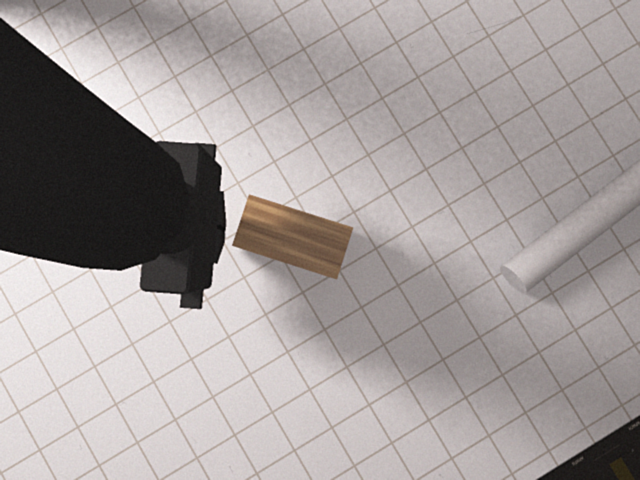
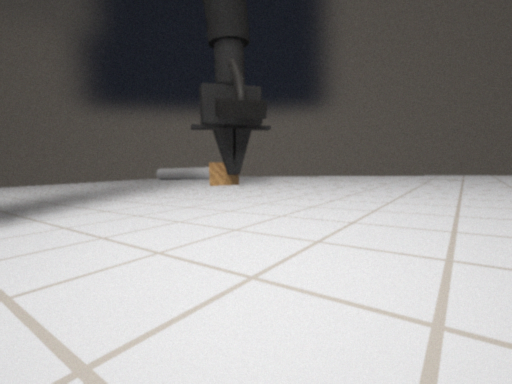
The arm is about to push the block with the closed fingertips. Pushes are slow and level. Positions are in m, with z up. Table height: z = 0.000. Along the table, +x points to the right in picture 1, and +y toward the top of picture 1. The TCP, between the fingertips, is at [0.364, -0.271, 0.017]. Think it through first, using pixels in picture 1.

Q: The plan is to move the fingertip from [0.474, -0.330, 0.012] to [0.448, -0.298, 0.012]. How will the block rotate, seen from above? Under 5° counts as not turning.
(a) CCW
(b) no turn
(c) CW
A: Center of mass: [294, 237]
Path: [343, 298] to [315, 262]
Looking along the push, its line passes 0.001 m right of the center of mass.
The fingertip meets that side 56° from head-on, so it slides along it, and the force ends up right of the center of mass.
That turns it counterclockwise.
Answer: a
